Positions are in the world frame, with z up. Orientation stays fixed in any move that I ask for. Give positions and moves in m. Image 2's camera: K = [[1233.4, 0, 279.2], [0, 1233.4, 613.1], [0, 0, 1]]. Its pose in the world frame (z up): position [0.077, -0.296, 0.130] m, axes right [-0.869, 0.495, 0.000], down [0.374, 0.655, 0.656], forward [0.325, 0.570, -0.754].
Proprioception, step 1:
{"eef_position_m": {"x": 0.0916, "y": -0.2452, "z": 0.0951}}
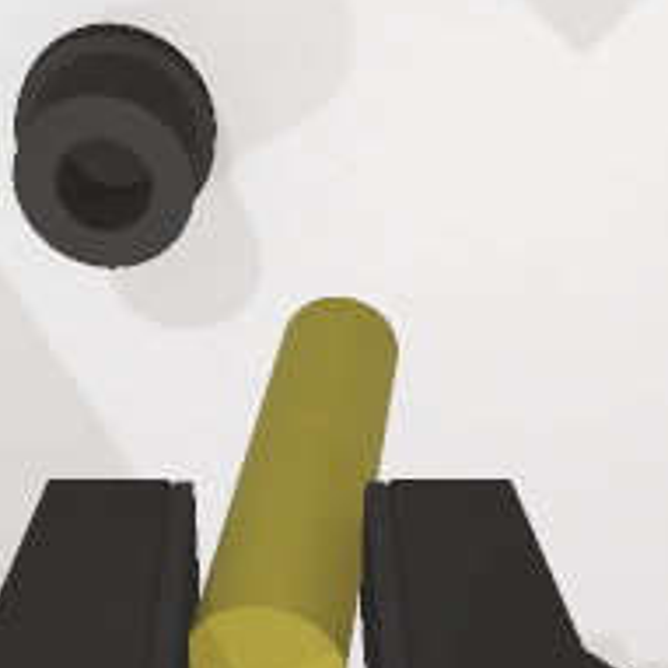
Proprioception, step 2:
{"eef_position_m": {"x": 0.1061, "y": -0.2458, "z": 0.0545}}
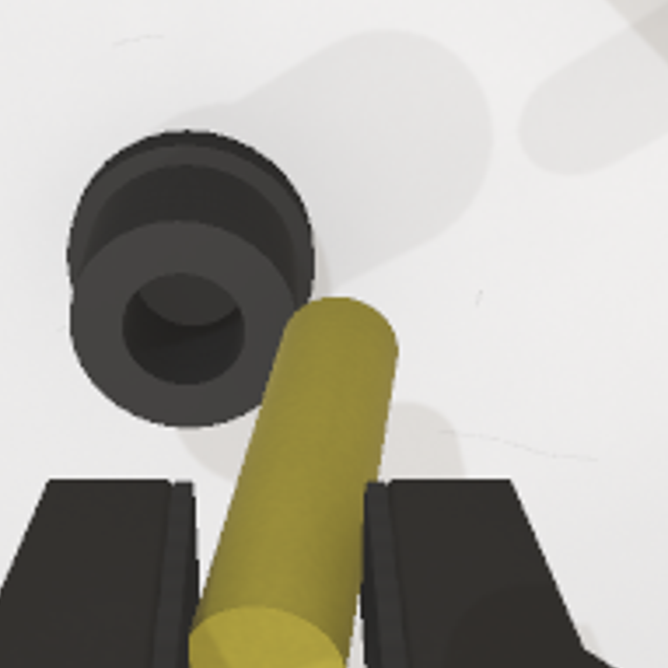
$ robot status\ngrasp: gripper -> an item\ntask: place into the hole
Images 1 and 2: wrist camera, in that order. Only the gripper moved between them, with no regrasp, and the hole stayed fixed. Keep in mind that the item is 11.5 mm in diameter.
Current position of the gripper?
{"x": 0.1061, "y": -0.2458, "z": 0.0545}
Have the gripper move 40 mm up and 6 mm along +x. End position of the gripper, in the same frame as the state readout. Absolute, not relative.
{"x": 0.1121, "y": -0.2458, "z": 0.0945}
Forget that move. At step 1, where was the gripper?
{"x": 0.0916, "y": -0.2452, "z": 0.0951}
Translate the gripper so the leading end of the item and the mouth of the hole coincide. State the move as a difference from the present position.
{"x": 0.0135, "y": -0.0075, "z": -0.0044}
